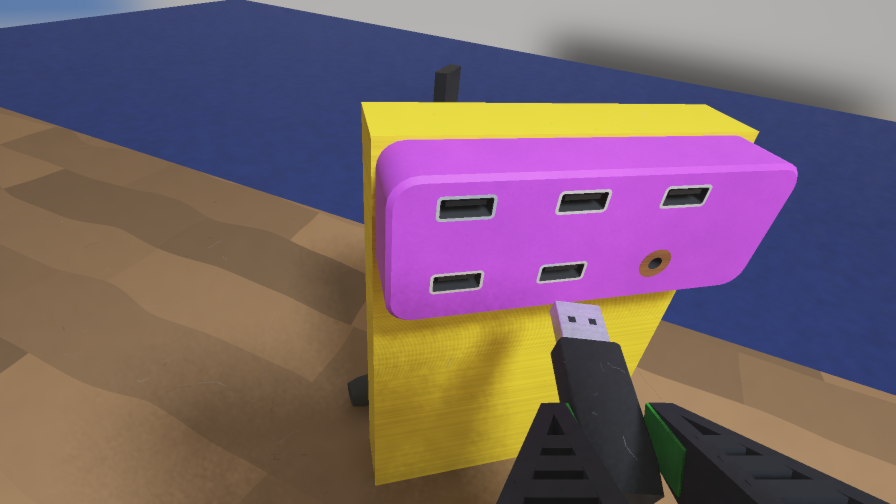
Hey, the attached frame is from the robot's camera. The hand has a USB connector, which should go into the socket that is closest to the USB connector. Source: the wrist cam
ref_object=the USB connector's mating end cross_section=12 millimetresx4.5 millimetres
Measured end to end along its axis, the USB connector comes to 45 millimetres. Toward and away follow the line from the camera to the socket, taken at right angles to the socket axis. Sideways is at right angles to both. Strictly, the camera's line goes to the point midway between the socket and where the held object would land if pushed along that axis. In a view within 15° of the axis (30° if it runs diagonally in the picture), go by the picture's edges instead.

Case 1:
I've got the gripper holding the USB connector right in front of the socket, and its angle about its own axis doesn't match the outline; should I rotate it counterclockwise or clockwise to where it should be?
Rotate it 4.0° counterclockwise.

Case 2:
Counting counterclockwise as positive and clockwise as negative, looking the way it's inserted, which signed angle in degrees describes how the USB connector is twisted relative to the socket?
-4.0°

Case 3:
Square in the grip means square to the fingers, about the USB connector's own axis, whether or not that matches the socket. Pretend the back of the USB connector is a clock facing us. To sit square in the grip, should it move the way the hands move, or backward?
It should move backward, 10.0°.

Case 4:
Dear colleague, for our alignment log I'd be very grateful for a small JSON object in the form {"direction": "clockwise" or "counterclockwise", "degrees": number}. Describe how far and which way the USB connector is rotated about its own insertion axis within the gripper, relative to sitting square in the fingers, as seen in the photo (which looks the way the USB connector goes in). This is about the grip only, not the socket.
{"direction": "clockwise", "degrees": 10.0}

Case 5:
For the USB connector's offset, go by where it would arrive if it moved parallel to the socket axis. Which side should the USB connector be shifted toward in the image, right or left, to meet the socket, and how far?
Right, 2.5 mm

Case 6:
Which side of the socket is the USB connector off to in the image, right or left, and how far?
Left, 2.5 mm

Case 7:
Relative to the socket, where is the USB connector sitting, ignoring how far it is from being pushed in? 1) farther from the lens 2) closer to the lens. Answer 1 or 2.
1

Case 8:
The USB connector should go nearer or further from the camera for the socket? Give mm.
Nearer, 3.4 mm.

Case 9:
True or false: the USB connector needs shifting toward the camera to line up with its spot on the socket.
True

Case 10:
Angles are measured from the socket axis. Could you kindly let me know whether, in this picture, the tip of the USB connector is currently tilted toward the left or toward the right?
The tip is tilted toward the right.
